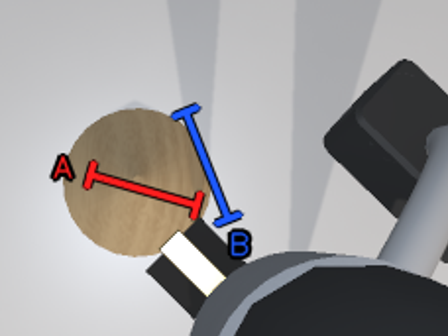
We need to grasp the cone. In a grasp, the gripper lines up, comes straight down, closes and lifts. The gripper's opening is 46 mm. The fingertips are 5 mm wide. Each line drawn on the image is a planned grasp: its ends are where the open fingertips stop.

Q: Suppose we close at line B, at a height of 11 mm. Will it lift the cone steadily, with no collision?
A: No.
